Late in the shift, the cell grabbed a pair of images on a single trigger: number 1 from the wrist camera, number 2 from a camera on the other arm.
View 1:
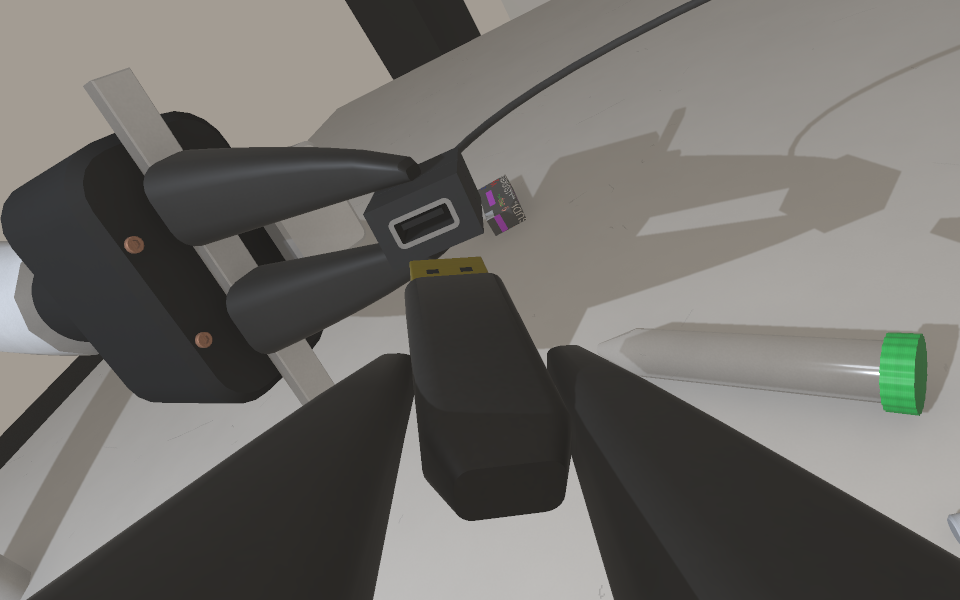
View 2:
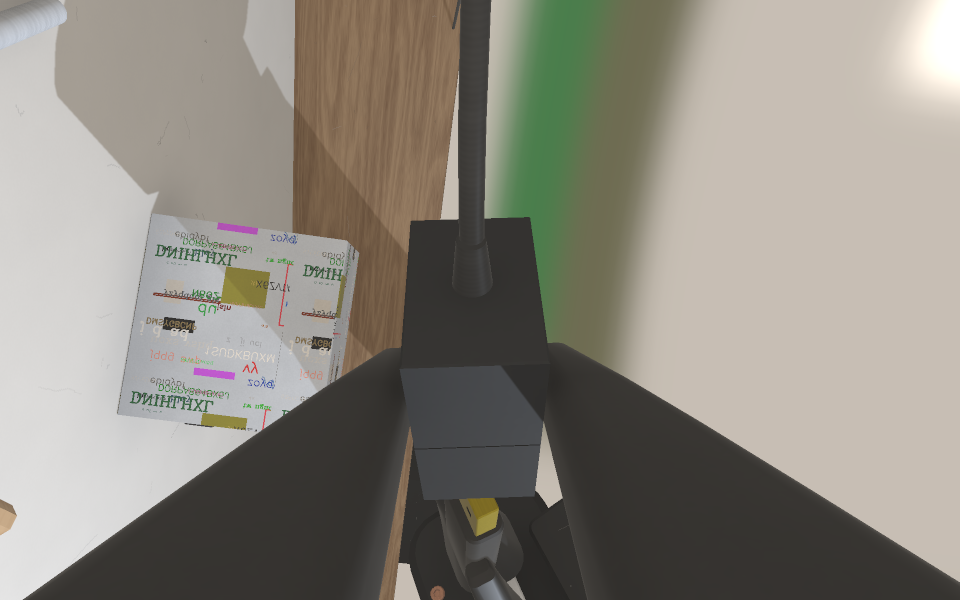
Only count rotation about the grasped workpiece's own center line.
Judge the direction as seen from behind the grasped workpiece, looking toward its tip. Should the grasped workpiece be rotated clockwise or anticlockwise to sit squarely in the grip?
Anticlockwise
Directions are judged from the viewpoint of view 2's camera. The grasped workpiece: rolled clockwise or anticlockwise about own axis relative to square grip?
Anticlockwise
